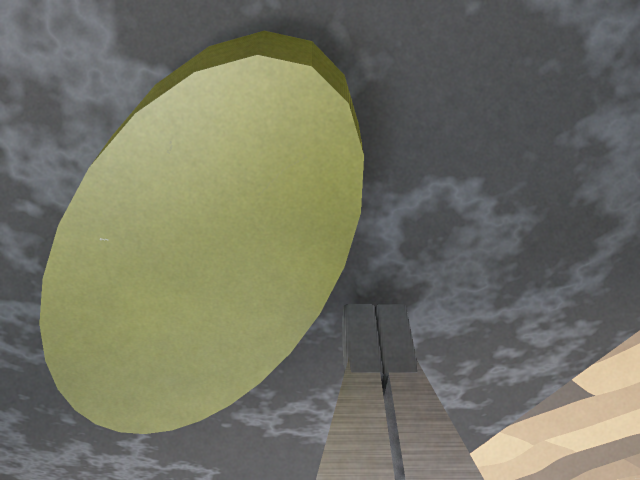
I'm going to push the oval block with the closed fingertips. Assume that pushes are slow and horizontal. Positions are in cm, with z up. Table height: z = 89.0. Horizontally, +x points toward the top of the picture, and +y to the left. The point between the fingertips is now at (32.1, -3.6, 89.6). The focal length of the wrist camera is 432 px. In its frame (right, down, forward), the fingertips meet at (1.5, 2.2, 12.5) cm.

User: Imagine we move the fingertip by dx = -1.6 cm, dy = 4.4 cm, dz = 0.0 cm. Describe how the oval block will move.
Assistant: It slides, and turns clockwise by about 20° (seen from above).

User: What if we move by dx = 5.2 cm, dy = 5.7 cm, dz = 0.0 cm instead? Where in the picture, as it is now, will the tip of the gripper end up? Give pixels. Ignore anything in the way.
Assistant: (117, 162)
